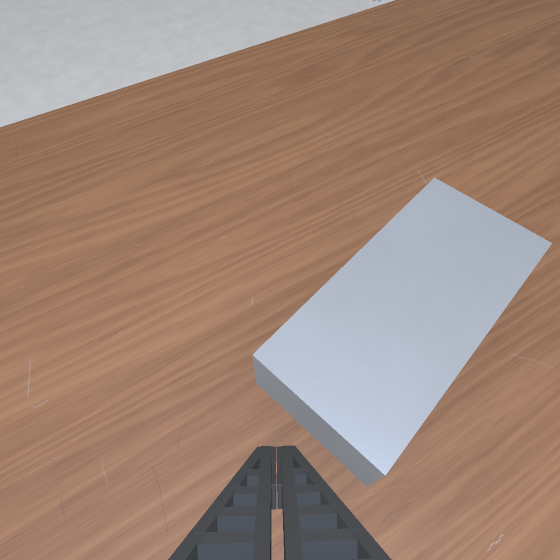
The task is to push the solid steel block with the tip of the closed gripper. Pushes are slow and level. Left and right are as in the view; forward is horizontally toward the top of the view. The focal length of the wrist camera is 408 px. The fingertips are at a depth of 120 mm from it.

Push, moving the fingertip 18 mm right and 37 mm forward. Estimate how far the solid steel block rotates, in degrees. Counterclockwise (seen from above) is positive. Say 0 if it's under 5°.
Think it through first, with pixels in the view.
The push goes from [276, 456] to [328, 339].
In the view, it goes mostly up.
The center of mass is at [404, 312]. Projected to the push's height, it's at [411, 301].
The push's line passes left of the center of mass.
Pushing up, left of the center of mass, turns it clockwise.
Answer: -9

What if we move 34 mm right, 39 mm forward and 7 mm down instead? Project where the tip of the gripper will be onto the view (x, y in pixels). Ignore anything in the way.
[371, 344]

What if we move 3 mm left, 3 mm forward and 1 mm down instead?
[266, 447]
